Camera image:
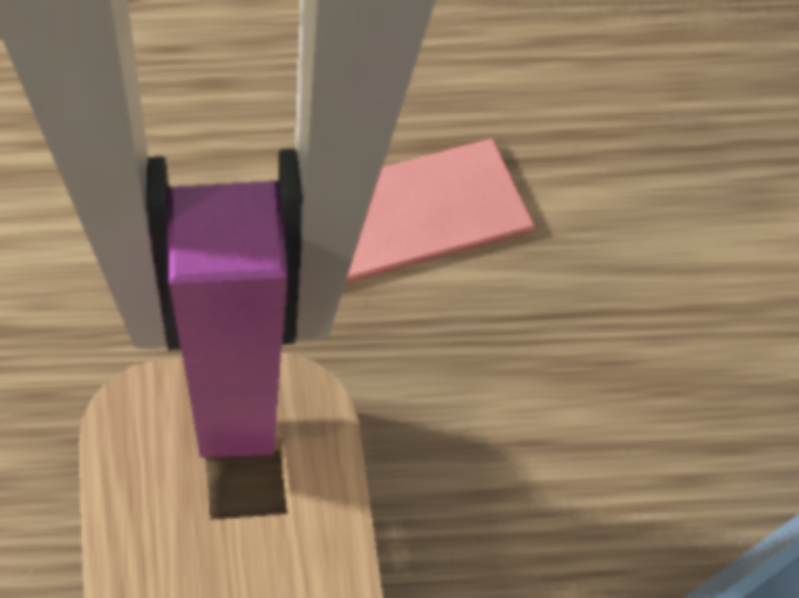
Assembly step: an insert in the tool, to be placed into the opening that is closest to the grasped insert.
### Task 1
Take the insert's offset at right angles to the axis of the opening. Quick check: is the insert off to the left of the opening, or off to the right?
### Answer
It's off to the left.
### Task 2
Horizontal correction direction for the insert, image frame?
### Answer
right
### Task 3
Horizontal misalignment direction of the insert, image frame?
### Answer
left
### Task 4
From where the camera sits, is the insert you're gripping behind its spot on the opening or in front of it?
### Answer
Behind
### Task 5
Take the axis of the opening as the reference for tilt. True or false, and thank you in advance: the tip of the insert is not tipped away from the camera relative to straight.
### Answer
True
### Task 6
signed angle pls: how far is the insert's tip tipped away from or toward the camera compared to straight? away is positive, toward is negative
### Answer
-2°
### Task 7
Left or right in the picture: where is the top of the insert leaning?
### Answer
Left
